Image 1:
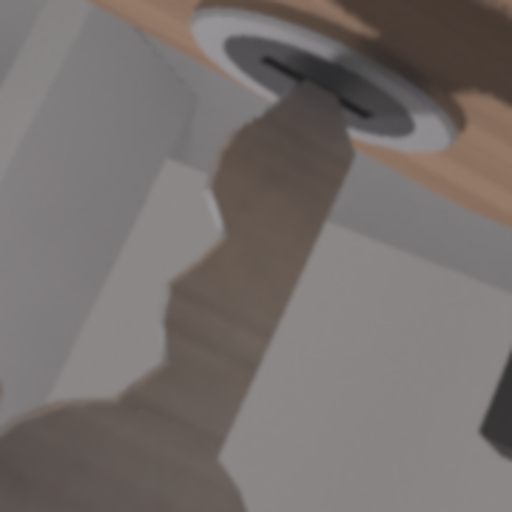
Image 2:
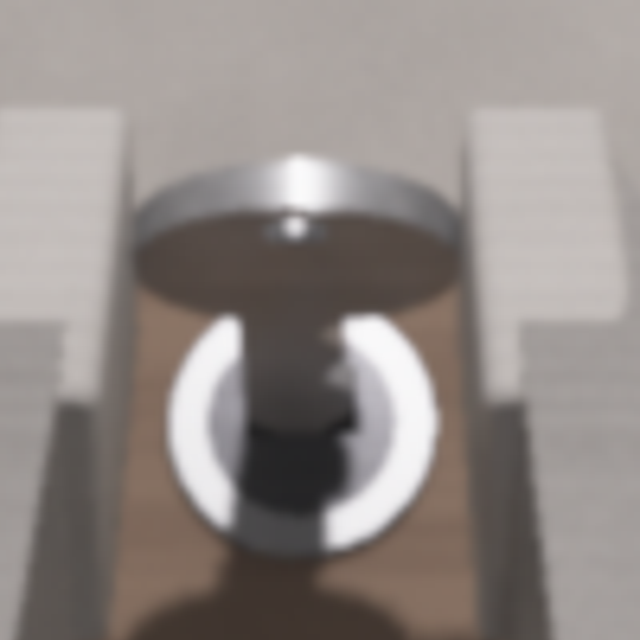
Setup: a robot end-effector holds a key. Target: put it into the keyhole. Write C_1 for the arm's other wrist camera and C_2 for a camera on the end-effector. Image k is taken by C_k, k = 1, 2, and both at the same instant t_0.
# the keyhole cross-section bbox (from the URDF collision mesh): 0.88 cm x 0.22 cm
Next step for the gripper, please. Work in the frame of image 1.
It's lined up and straight, so push it straight in.
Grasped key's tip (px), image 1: [316, 89]
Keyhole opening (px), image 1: [317, 87]
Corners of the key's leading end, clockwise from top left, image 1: [296, 82], [306, 79], [337, 96], [327, 99]
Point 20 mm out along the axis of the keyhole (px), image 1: [191, 356]
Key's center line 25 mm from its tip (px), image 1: [156, 430]
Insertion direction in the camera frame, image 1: [0.43, -0.87, 0.23]
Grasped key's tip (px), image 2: [301, 420]
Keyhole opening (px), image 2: [301, 420]
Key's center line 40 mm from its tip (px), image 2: [296, 215]
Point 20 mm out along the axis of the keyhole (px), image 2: [299, 327]
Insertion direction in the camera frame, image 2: [0.00, 0.52, 0.85]
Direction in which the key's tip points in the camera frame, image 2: [0.00, 0.52, 0.85]
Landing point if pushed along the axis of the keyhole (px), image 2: [301, 421]
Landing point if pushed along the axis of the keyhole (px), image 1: [317, 87]
